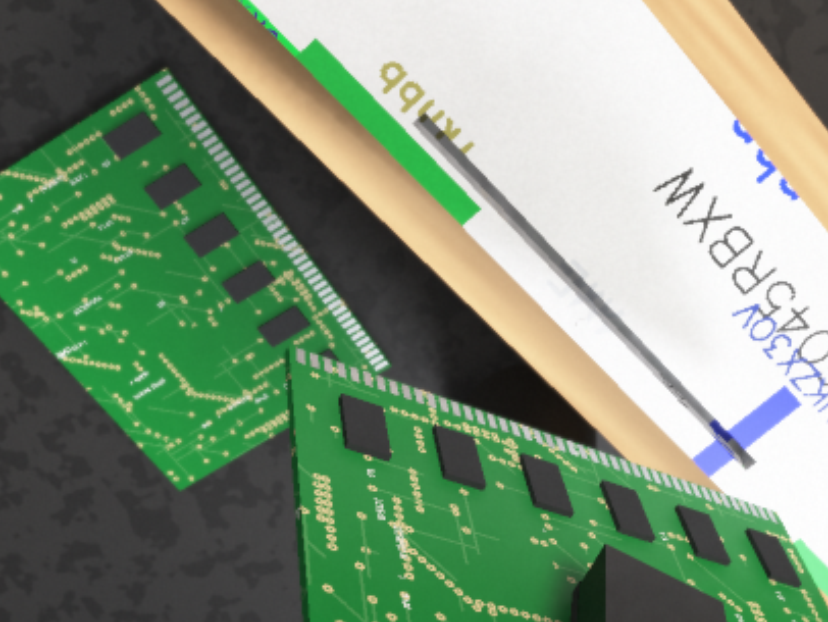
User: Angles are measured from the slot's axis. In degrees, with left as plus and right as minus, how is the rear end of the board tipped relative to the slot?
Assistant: -4°
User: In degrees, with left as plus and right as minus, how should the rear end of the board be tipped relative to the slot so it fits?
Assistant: +4°
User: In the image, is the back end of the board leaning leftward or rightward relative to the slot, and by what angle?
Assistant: Rightward, 4°
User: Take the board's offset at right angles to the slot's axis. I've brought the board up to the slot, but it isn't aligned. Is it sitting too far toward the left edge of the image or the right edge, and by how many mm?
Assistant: The left edge, 12.8 mm
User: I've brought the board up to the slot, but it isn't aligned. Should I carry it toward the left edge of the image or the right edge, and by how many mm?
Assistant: The right edge, 12.8 mm
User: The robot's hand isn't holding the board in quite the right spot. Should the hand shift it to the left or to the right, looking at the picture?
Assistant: It should shift it to the right.
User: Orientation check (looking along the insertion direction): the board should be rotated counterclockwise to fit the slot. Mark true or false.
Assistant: False
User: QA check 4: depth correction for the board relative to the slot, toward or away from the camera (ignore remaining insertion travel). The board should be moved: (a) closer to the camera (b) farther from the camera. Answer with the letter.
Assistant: a
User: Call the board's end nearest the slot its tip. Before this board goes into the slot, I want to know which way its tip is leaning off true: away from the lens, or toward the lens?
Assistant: Toward the lens
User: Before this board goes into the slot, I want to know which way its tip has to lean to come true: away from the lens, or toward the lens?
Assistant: Away from the lens
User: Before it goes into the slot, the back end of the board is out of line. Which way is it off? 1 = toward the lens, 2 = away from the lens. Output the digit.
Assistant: 2
